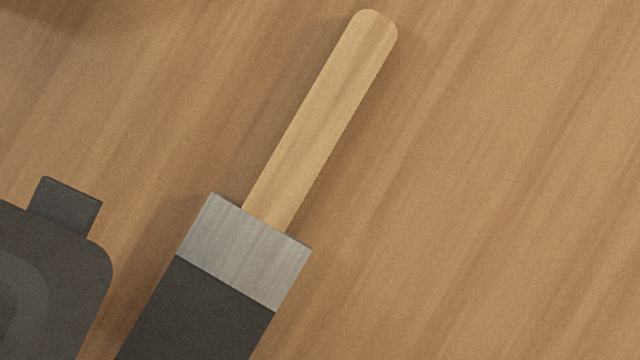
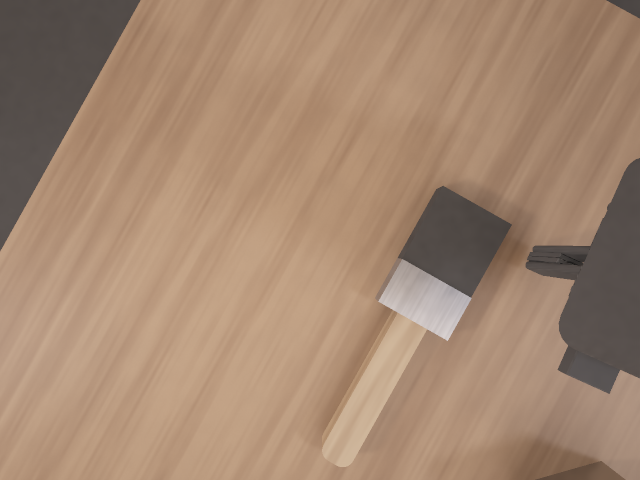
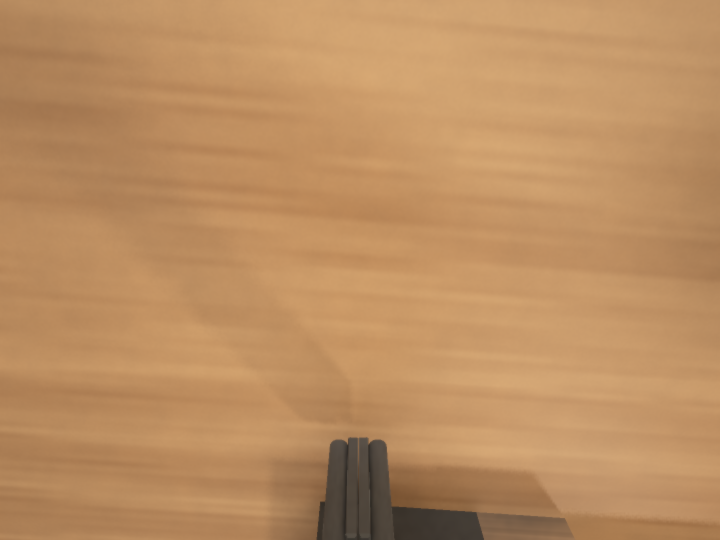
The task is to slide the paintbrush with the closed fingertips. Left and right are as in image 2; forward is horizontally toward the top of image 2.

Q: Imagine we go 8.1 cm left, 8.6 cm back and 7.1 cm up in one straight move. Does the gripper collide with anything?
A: No.
